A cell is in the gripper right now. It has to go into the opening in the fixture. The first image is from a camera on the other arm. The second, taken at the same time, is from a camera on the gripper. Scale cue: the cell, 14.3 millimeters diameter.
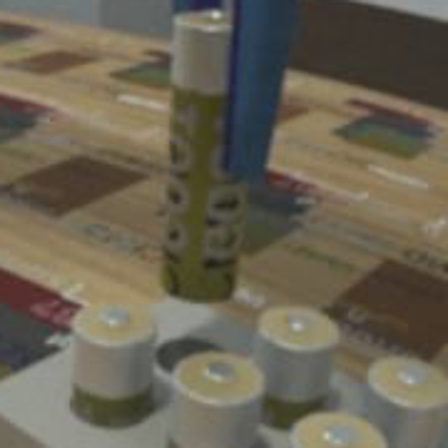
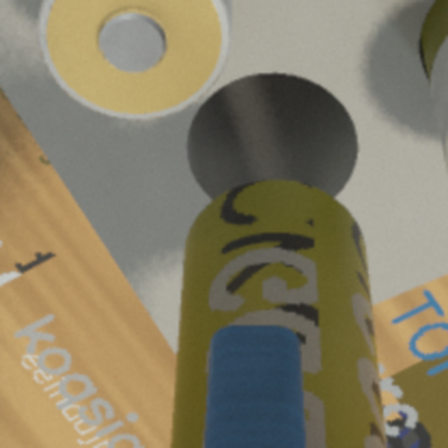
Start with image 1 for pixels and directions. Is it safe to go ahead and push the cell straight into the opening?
Yes. It's lined up and straight, so push it straight in.
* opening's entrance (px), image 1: [191, 357]
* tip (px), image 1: [198, 286]
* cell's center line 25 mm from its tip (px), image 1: [208, 160]
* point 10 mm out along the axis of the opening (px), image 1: [196, 313]
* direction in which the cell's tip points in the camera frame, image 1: [0.00, 0.83, 0.56]
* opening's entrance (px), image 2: [272, 148]
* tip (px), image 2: [275, 254]
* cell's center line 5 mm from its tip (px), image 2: [275, 293]
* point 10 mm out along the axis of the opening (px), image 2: [273, 213]
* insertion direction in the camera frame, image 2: [0.01, -0.37, 0.93]
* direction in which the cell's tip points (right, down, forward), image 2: [0.01, -0.37, 0.93]
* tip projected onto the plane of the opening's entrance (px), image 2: [273, 148]
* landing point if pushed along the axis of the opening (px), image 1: [191, 357]
